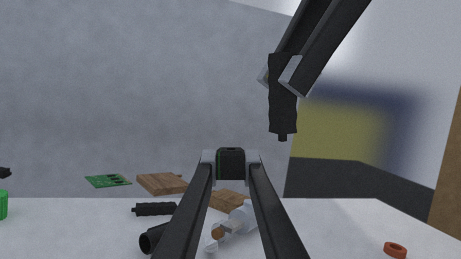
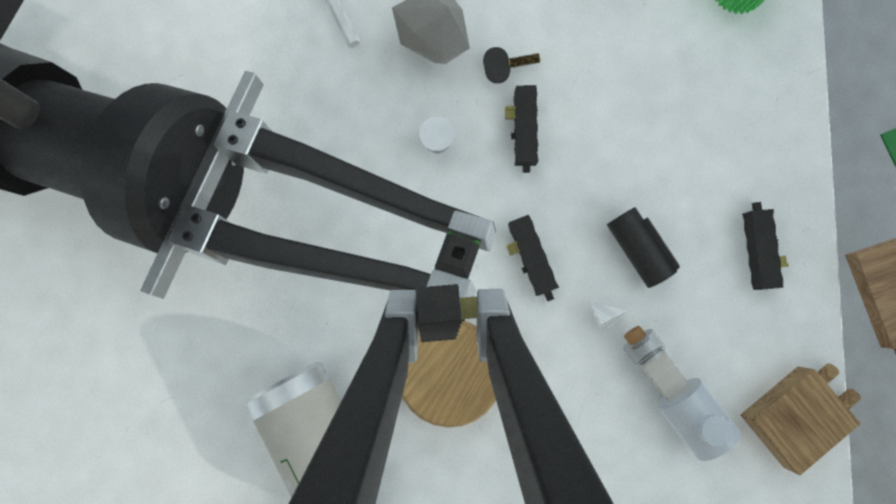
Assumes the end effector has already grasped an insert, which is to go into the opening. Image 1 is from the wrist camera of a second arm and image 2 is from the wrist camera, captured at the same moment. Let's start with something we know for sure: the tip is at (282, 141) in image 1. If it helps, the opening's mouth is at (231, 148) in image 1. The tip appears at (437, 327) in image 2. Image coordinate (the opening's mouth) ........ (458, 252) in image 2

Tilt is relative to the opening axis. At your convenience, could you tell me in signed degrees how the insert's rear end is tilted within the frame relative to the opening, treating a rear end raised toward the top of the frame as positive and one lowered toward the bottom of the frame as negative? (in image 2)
+2°
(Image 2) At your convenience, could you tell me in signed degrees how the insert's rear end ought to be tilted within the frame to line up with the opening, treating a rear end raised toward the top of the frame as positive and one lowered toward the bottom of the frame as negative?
-2°
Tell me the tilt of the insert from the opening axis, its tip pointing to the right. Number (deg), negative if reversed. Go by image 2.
-1
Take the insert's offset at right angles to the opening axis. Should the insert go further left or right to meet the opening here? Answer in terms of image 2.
right
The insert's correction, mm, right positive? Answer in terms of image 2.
7.6 mm
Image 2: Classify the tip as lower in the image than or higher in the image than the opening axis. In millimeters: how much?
lower, 28.1 mm
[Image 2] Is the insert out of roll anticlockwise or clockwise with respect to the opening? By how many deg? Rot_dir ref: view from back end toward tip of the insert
anticlockwise, 25°
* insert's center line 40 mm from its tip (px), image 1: (282, 68)
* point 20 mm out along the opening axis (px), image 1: (231, 113)
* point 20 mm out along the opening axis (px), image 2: (459, 239)
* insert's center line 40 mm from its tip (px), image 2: (438, 308)
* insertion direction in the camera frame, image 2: [-0.01, 0.23, 0.97]
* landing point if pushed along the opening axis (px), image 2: (437, 328)
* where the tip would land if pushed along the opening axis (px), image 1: (282, 147)
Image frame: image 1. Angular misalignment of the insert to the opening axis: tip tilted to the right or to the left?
right
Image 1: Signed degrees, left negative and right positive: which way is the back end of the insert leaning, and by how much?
-2°
